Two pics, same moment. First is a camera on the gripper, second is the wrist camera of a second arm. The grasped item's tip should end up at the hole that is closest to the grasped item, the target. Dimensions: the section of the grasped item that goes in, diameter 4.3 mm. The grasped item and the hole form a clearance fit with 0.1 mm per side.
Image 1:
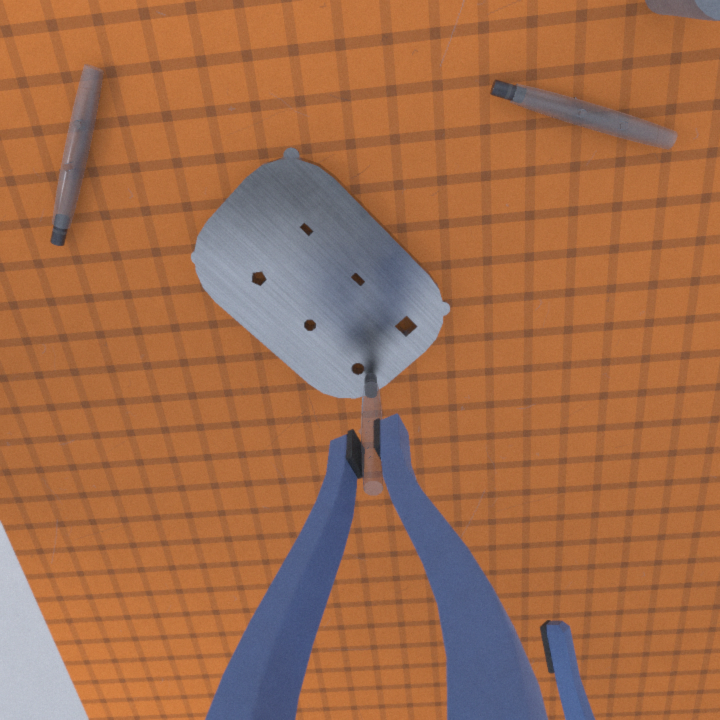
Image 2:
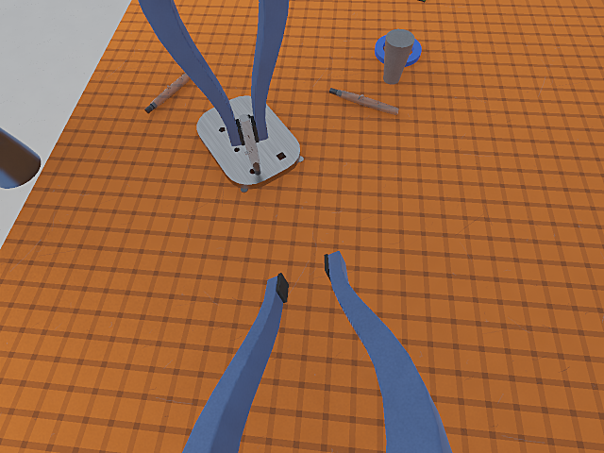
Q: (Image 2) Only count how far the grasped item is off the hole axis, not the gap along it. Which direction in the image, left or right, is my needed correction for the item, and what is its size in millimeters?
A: Left, 3.1 mm
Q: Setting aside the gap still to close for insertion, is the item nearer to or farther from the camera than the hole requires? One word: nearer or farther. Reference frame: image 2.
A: nearer
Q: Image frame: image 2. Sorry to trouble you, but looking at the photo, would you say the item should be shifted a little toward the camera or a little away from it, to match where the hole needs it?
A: away
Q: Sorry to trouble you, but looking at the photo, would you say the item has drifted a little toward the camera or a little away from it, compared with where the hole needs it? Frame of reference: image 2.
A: toward
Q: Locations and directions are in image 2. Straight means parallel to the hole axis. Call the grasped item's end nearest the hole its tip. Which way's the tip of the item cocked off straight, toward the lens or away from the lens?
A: Away
